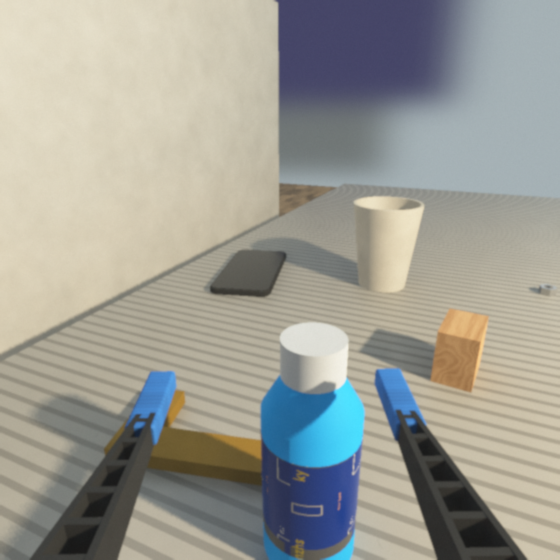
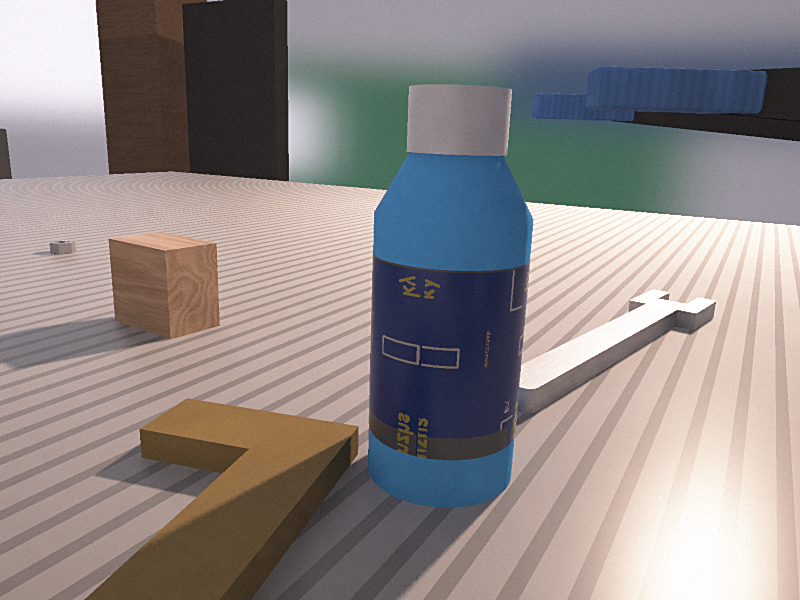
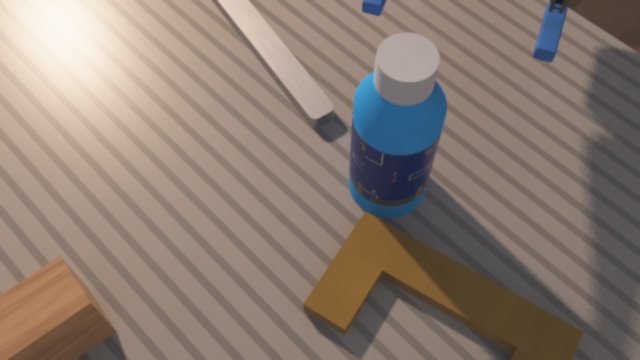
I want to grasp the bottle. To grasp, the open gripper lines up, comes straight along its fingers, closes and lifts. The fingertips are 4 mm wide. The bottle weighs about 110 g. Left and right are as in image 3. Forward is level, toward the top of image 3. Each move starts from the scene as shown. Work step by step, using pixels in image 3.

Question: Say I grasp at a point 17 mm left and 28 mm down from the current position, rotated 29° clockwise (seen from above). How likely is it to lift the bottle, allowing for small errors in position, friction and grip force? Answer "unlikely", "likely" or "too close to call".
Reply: Open fingertips: (362, 27) and (464, 116)
Their height above the table: 84 mm
Way in: clear.
The fingers overlap it by 6 mm from their tips.
They meet a corner or a slope.
That's too steep for friction to hold.
Answer: unlikely

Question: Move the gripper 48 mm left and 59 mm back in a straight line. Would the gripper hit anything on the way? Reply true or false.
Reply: Path of the gripper's tip: (455, 32) to (354, 142)
Height above the table: 112 mm to 112 mm
Nothing is in the way.
Answer: false
